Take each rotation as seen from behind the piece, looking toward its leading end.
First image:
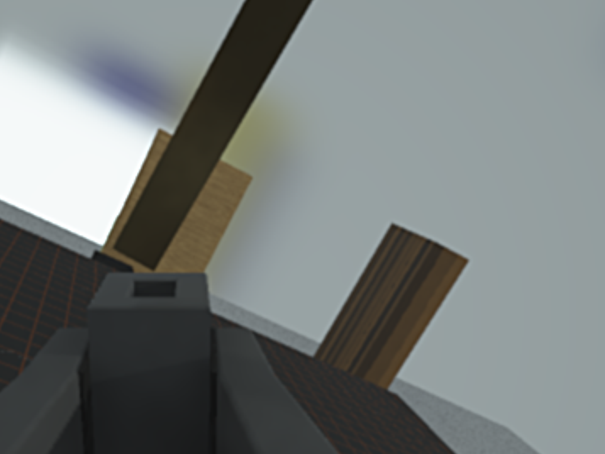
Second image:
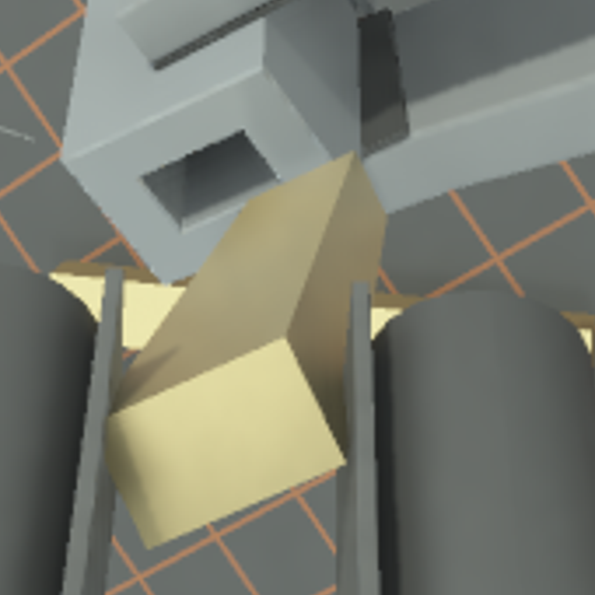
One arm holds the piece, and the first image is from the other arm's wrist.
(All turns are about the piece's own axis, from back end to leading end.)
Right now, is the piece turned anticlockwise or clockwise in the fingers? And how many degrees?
Anticlockwise, 28.9 degrees
